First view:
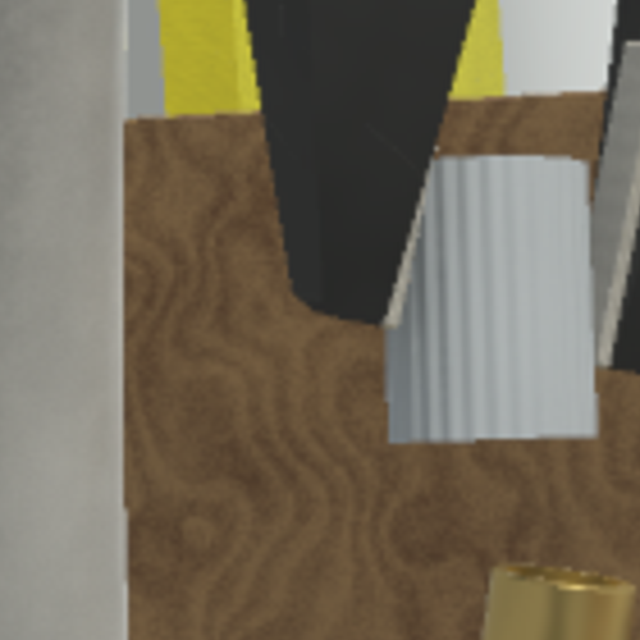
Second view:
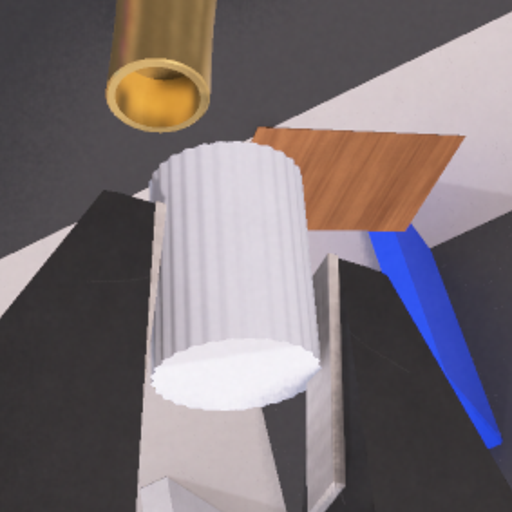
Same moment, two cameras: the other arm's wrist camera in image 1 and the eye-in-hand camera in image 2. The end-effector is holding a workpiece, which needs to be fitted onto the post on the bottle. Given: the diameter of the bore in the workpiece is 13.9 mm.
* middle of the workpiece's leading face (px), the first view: [492, 439]
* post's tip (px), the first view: [564, 576]
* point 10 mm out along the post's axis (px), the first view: [579, 466]
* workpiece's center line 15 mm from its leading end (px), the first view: [487, 271]
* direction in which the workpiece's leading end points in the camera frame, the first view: [0.04, 0.99, -0.16]
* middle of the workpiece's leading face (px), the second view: [225, 184]
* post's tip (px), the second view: [157, 97]
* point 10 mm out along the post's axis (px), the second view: [152, 156]
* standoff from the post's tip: 11.6 mm
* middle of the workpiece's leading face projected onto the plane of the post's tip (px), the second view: [227, 115]
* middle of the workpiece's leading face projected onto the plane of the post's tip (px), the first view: [475, 569]
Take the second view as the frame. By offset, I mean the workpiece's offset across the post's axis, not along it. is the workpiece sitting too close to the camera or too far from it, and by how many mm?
too far from the camera, 2.6 mm
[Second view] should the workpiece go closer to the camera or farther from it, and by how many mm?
closer to the camera, 2.6 mm
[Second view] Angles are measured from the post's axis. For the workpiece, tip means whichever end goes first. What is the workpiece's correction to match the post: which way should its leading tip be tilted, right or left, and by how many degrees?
Right, 5 degrees
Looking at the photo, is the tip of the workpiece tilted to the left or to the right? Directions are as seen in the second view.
To the left.
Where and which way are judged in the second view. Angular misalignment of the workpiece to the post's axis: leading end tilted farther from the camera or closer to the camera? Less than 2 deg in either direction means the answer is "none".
closer
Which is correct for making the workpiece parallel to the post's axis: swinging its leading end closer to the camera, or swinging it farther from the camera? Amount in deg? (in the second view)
9 deg farther
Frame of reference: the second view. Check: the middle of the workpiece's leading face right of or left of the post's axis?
right
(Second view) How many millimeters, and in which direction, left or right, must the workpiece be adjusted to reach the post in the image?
9.1 mm, left
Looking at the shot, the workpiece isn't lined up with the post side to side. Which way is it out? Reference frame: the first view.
Left
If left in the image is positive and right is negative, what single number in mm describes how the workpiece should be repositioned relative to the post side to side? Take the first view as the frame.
-8.1 mm
